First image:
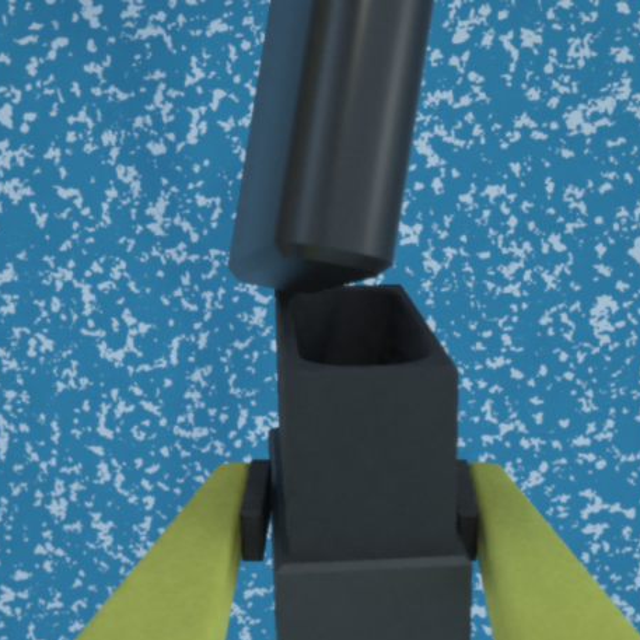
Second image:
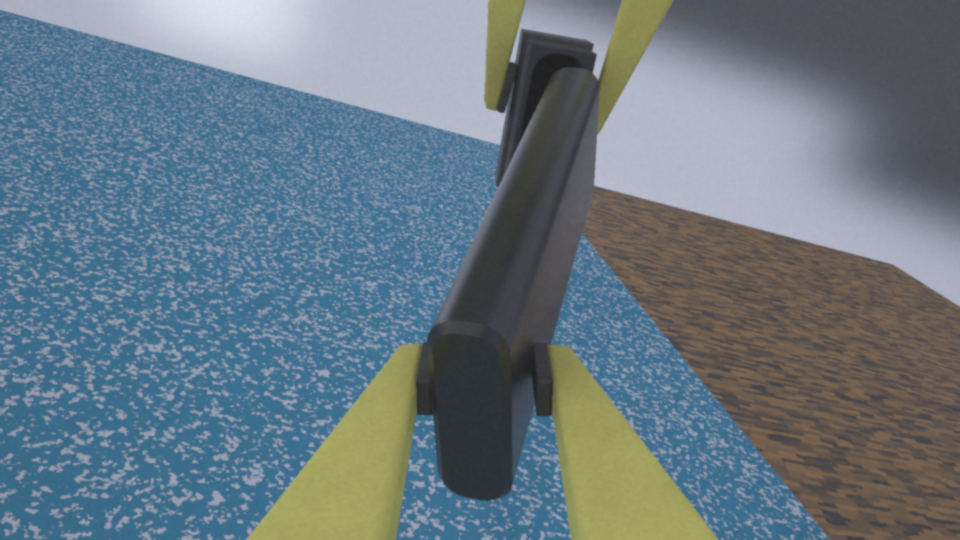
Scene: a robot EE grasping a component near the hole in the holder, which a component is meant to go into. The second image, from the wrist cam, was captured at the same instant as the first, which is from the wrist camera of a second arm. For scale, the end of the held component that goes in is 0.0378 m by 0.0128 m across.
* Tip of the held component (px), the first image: (300, 277)
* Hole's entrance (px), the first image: (352, 320)
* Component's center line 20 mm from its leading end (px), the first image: (327, 106)
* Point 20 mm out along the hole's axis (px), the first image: (351, 145)
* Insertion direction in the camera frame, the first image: [0.01, 0.96, 0.28]
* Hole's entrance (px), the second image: (548, 129)
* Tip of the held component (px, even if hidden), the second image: (572, 136)
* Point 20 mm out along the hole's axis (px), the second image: (554, 143)
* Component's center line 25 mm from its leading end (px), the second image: (556, 180)
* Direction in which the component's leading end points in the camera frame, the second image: [0.25, -0.55, 0.80]
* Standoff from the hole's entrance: 5.3 mm
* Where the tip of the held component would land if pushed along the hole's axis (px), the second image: (570, 132)
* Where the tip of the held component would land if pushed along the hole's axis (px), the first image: (301, 322)
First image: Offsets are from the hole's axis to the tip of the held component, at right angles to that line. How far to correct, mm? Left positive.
-6.0 mm
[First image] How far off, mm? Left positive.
6.0 mm
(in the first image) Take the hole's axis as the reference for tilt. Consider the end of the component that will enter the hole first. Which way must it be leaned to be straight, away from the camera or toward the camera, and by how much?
Away from the camera, 18°
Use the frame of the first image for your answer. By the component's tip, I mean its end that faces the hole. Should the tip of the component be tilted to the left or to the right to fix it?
The tip should be tilted to the right.
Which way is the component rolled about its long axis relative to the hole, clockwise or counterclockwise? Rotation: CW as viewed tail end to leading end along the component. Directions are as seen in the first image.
Counterclockwise
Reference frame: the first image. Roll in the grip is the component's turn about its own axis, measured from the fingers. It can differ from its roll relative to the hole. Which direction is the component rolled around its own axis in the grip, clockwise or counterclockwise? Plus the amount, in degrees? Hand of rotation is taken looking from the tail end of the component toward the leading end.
2° counterclockwise
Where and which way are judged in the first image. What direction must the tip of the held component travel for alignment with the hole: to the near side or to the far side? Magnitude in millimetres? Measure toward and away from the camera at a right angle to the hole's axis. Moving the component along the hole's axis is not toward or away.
0.5 mm to the far side
